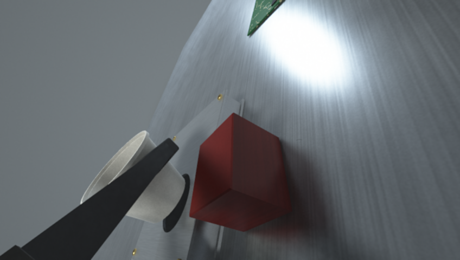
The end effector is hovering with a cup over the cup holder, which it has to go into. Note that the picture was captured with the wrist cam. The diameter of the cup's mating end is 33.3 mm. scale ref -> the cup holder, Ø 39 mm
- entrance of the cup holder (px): (175, 201)
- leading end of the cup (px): (167, 198)
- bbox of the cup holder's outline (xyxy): [162, 173, 190, 232]
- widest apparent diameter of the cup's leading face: 55 px
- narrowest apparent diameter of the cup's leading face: 21 px
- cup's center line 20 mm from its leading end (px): (142, 182)
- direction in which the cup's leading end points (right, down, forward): [0.63, 0.65, 0.42]
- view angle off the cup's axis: 66 degrees
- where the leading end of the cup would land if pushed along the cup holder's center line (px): (176, 201)
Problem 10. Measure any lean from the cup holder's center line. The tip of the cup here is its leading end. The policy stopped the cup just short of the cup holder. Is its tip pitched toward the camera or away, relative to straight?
Its tip is pitched away from the camera.
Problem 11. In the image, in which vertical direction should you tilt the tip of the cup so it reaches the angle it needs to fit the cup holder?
Up
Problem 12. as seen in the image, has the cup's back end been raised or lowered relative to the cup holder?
it's been raised.
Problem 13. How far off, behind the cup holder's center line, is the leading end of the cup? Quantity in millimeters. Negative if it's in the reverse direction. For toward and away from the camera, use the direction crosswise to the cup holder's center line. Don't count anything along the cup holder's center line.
0
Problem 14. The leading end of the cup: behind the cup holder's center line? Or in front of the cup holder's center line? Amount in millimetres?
0 mm
